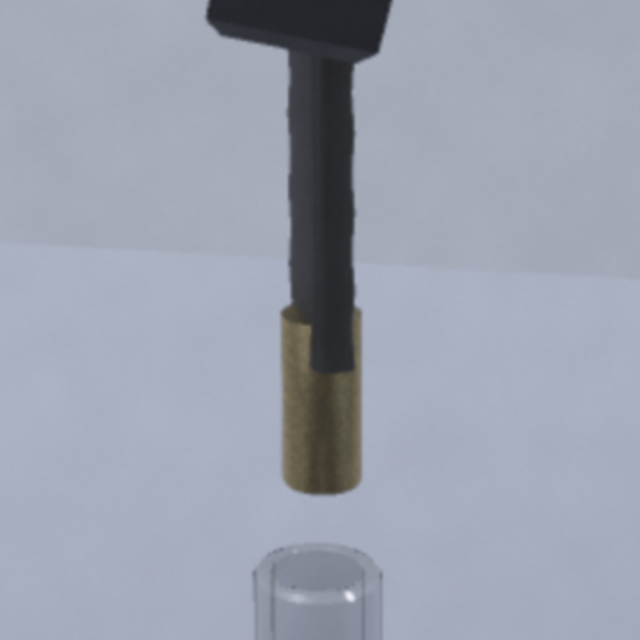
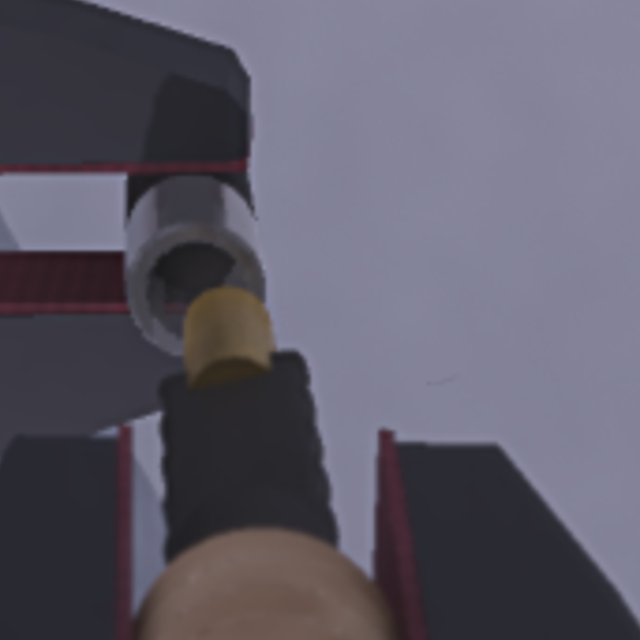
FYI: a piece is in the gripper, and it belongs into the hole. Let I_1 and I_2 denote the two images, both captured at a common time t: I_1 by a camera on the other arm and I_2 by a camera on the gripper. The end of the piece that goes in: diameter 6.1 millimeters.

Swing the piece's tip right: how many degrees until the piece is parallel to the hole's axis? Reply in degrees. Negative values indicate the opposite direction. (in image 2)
0
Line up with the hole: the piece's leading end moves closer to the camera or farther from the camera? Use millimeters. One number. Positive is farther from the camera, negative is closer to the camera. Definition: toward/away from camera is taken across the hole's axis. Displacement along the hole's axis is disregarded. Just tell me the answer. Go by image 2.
-0.6
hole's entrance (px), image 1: [317, 568]
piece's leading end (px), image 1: [322, 480]
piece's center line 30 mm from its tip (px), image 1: [320, 89]
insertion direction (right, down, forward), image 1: [0.02, 0.98, 0.20]
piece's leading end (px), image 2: [227, 329]
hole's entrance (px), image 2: [196, 291]
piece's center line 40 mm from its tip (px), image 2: [257, 598]
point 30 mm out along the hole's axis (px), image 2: [209, 465]
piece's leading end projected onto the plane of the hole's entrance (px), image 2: [224, 297]
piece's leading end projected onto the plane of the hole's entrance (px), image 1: [322, 557]
